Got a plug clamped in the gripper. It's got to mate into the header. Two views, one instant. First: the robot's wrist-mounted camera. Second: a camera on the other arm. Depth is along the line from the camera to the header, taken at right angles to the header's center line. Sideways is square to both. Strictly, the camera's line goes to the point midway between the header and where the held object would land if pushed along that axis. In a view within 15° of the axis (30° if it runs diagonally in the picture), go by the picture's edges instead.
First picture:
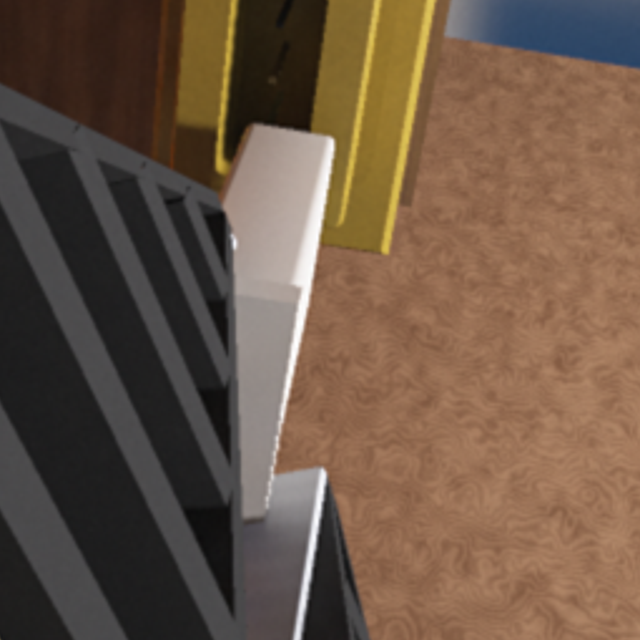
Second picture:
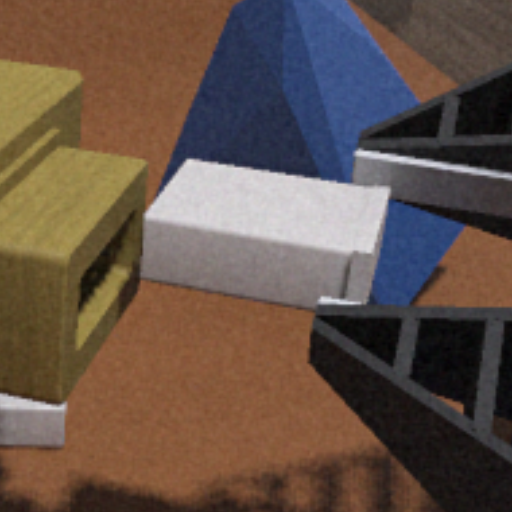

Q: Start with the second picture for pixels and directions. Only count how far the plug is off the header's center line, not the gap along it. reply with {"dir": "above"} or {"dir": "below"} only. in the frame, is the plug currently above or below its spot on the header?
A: {"dir": "above"}

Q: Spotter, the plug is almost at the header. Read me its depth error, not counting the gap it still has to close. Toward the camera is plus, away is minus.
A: -10.7 mm
